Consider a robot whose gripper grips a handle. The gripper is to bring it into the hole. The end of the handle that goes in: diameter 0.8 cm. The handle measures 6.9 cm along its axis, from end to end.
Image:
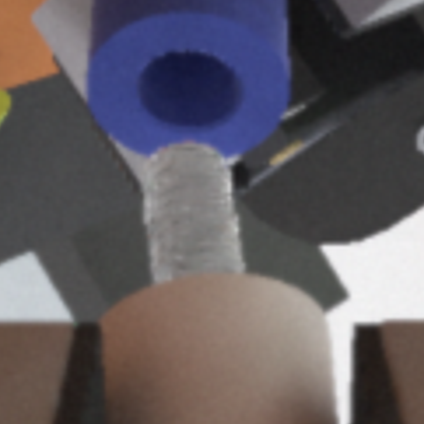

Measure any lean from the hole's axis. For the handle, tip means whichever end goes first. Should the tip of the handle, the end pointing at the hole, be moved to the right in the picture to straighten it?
Yes
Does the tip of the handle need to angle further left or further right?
Further right
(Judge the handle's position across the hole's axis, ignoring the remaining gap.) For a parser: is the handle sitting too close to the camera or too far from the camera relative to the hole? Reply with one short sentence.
It is too far from the camera.
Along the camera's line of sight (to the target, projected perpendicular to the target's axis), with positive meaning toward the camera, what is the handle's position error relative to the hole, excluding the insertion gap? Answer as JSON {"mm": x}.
{"mm": -2.9}
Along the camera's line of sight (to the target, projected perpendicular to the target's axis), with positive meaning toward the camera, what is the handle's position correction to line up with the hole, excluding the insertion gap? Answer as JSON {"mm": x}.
{"mm": 2.9}
